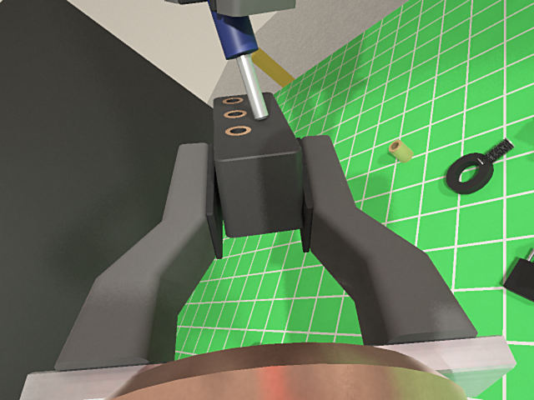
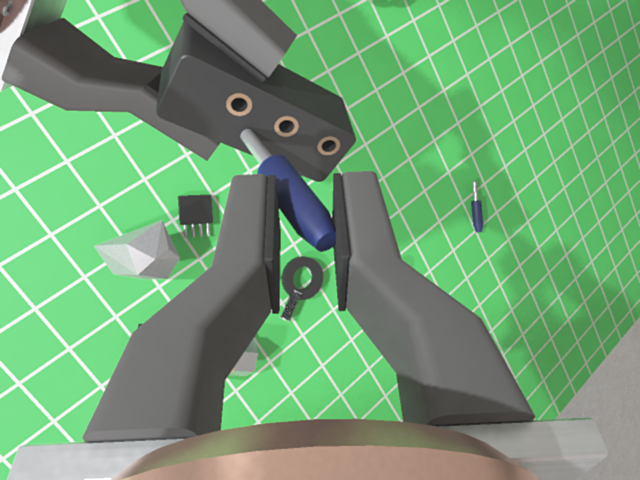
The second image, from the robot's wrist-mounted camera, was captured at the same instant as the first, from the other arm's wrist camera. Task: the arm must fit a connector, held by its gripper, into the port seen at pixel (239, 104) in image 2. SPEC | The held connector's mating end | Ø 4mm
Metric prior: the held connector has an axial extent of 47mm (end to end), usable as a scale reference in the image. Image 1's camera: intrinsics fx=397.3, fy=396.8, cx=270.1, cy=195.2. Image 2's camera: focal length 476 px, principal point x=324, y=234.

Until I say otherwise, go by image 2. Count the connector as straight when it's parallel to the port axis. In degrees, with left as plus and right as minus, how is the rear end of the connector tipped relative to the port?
-20.4°

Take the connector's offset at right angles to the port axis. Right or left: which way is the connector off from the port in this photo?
It's off to the right.

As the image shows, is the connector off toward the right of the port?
Yes

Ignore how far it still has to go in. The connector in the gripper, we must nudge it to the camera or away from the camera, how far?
To the camera, 9.1 mm.

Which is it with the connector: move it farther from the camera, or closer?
Move it closer to the camera, 9.1 mm.

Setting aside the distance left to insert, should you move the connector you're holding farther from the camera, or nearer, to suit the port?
Nearer
